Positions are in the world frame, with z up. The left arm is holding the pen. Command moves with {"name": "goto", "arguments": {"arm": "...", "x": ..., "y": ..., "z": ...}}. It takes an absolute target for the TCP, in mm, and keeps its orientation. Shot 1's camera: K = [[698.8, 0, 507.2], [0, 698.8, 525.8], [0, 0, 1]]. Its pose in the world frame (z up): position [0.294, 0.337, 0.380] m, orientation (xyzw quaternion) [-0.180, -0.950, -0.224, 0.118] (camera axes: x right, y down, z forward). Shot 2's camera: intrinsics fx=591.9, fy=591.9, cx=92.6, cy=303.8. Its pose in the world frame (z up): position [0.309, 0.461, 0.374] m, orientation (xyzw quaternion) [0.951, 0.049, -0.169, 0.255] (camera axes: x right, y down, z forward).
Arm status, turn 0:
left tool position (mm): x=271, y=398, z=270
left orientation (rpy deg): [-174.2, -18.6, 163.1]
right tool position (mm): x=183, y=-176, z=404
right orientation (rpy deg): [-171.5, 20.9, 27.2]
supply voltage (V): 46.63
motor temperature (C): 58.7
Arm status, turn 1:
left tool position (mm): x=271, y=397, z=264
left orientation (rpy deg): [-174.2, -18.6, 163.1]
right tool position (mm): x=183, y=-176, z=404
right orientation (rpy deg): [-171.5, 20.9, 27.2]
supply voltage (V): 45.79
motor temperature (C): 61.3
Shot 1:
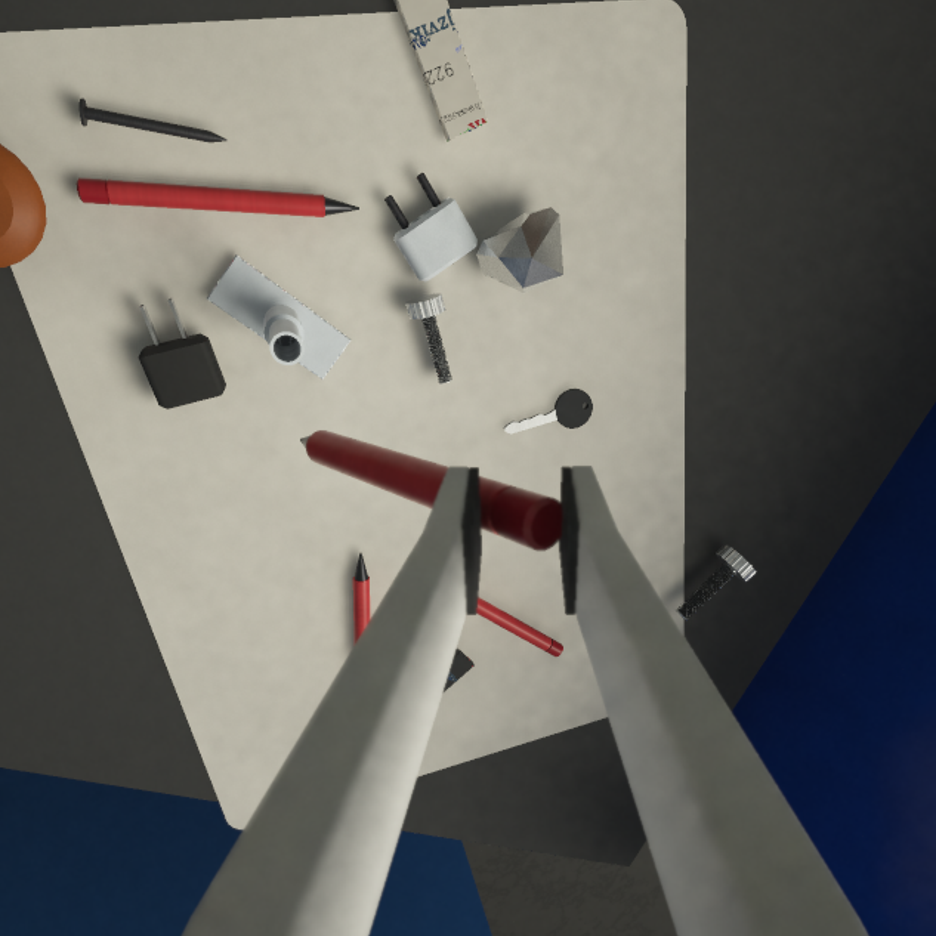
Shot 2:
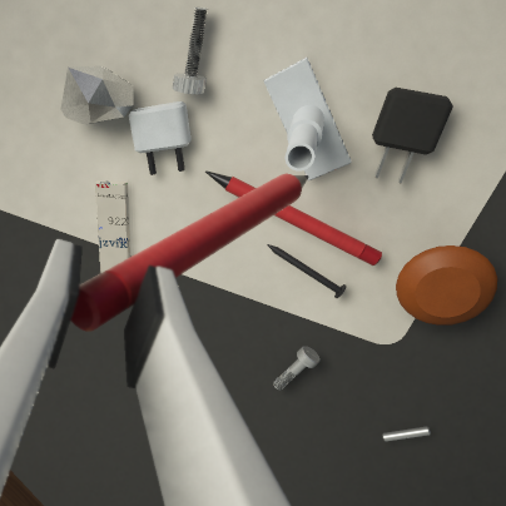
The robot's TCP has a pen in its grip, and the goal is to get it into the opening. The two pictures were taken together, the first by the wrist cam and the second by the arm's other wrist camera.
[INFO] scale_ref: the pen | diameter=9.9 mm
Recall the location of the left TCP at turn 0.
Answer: x=271, y=398, z=270
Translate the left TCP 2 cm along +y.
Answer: {"name": "goto", "arguments": {"arm": "left", "x": 271, "y": 417, "z": 264}}
